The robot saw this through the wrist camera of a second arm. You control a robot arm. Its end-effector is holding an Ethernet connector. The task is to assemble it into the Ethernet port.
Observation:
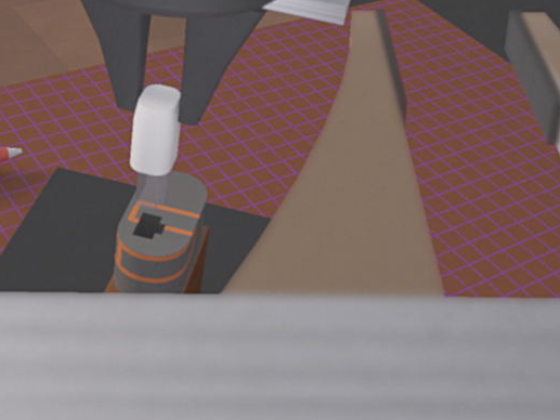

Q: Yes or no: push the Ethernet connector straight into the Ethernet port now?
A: Yes. It's lined up and straight, so push it straight in.
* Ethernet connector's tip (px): (150, 197)
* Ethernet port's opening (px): (147, 225)
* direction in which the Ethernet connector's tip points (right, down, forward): [-0.12, 0.86, 0.50]
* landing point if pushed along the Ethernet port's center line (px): (147, 225)
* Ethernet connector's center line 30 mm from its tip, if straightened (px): (157, 121)
